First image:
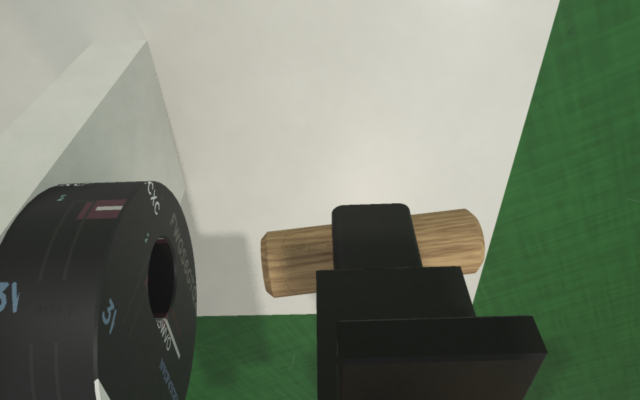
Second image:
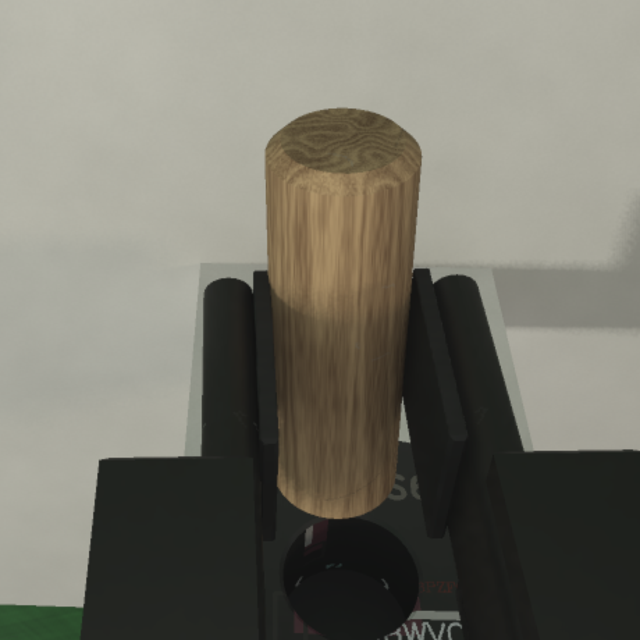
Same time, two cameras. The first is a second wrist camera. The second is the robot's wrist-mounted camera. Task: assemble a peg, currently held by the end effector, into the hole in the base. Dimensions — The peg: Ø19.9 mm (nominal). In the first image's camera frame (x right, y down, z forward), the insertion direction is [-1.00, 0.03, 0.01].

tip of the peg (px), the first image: (264, 265)
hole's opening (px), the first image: (163, 278)
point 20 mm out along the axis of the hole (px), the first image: (228, 276)
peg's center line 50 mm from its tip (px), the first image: (427, 245)
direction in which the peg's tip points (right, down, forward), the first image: [-0.99, 0.11, -0.04]
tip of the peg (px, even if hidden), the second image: (334, 476)
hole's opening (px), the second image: (351, 574)
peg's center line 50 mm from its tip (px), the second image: (340, 231)
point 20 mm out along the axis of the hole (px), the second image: (359, 514)
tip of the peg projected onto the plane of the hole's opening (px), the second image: (324, 576)
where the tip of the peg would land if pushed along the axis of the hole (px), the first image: (159, 268)

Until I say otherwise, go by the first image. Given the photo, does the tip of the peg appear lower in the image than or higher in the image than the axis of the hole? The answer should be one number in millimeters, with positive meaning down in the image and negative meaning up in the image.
-3.0

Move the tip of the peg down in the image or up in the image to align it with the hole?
down

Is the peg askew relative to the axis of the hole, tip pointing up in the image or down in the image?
down

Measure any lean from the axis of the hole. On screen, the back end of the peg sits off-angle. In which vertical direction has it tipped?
Up

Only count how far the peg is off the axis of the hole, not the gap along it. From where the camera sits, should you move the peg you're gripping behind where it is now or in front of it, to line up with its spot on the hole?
Behind

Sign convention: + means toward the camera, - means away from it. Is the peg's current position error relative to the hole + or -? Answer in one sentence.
The error is +.

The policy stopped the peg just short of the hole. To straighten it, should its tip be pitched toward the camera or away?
Its tip should be pitched away from the camera.

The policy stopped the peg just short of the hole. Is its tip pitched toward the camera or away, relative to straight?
Its tip is pitched toward the camera.

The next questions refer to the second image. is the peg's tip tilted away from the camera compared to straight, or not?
no

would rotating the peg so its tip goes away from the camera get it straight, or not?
yes
